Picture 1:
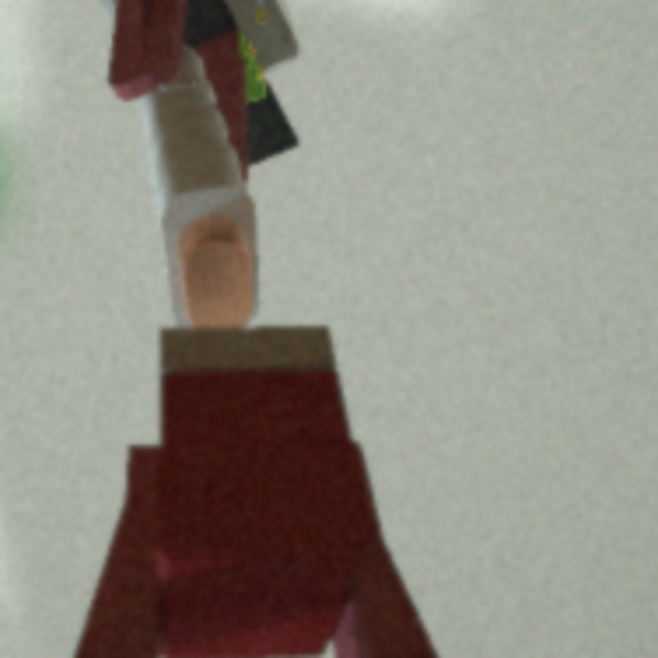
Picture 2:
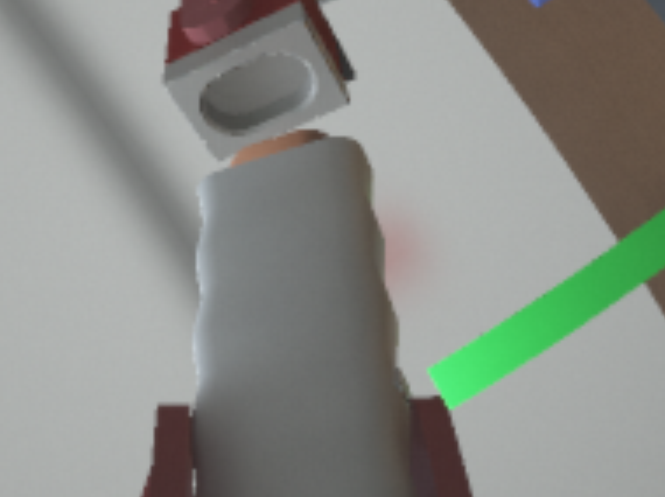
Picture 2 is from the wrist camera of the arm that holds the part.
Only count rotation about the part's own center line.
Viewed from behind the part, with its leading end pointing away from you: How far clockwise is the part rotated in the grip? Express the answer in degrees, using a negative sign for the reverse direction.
-23
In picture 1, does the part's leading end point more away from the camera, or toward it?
Toward
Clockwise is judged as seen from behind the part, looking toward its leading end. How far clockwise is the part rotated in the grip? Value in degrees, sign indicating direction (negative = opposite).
-23
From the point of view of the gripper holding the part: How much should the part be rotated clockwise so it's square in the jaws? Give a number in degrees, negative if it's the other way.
23
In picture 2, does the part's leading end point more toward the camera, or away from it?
Away
